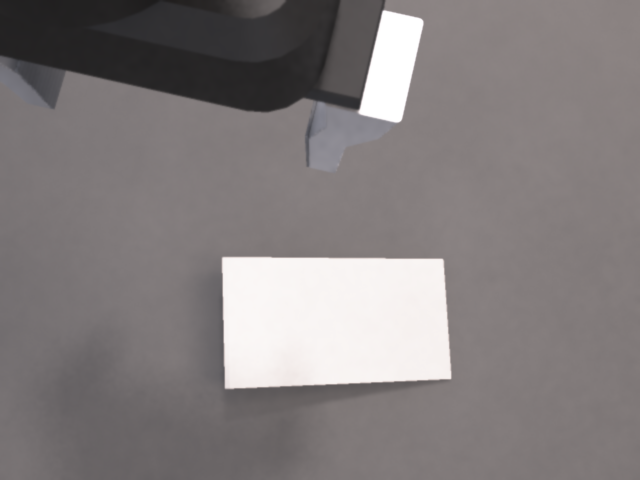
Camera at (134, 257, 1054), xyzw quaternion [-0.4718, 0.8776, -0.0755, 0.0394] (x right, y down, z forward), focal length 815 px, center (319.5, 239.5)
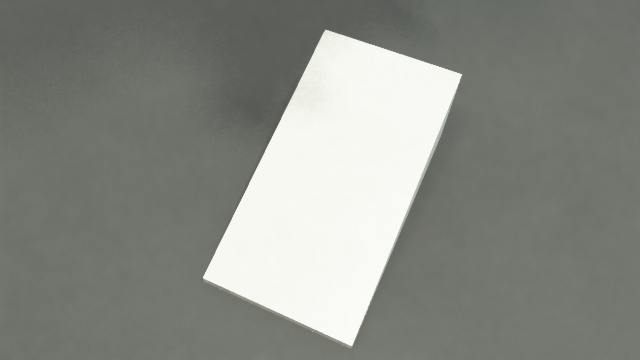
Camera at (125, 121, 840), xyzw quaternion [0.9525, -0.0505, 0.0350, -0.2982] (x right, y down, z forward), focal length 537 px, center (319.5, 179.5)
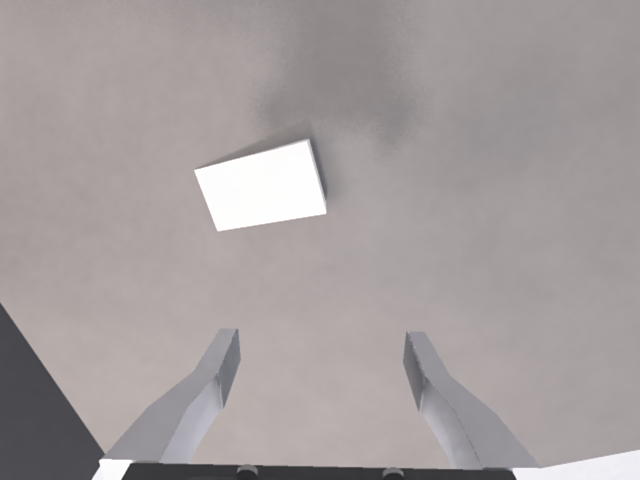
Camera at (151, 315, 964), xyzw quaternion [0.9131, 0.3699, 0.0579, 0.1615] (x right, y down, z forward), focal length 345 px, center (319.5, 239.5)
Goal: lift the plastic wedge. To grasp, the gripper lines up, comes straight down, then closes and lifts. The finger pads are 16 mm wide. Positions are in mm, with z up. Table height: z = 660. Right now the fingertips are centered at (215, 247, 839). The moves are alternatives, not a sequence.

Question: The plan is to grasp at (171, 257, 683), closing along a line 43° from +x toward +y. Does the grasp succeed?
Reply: No

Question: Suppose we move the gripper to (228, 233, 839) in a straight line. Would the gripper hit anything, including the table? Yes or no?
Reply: No

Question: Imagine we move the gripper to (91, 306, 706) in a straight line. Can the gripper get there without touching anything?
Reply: Yes.
